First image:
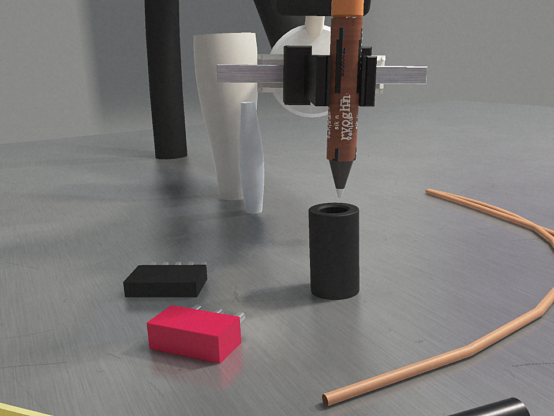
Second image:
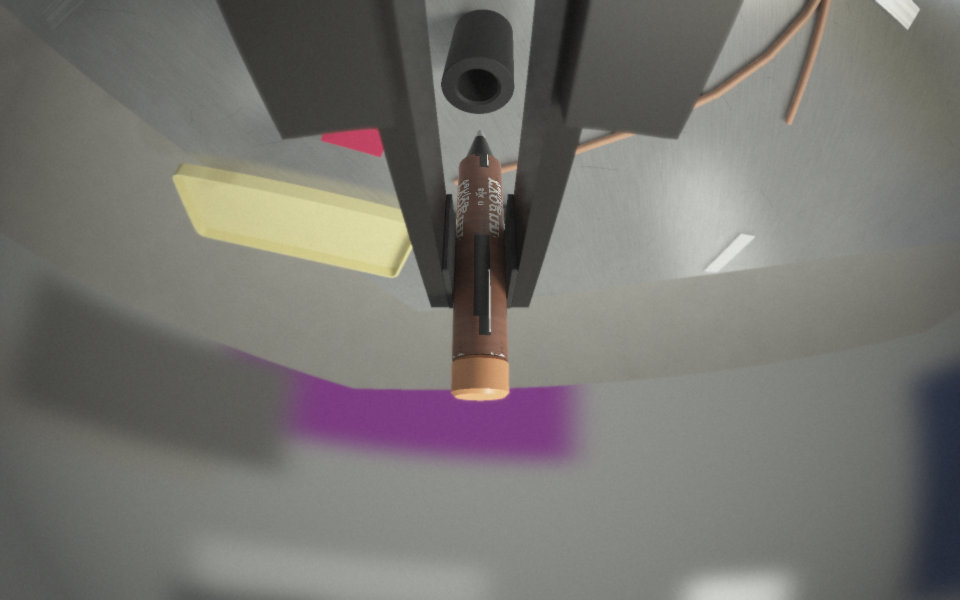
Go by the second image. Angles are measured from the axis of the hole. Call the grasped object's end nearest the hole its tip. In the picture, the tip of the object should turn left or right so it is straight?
right
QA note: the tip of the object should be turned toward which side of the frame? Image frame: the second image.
Right
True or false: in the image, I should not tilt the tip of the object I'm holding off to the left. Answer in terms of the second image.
True
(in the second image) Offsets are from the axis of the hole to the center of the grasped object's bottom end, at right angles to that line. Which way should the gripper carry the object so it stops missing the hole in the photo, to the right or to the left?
It should carry it to the left.
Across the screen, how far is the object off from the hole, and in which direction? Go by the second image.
2 mm to the right
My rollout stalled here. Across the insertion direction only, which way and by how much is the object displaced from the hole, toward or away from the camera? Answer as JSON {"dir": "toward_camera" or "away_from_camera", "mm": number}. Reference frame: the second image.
{"dir": "away_from_camera", "mm": 14}
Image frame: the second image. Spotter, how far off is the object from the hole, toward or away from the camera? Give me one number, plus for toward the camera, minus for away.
-14 mm
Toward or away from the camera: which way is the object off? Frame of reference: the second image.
Away from the camera
